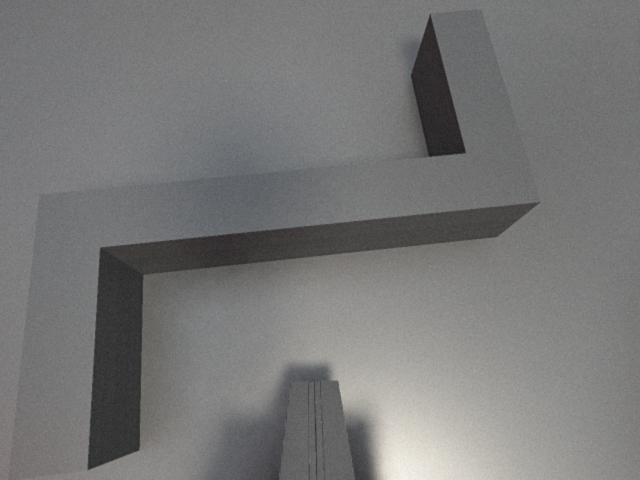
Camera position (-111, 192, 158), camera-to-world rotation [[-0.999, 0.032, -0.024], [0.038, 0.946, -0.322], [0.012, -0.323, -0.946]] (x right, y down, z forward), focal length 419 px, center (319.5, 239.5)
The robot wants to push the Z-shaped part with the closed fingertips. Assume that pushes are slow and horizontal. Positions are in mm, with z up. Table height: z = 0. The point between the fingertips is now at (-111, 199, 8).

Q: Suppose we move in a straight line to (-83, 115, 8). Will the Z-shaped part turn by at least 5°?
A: Yes.

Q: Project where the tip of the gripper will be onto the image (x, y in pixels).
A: (238, 179)

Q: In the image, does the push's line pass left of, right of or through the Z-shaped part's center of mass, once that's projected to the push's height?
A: Left of it
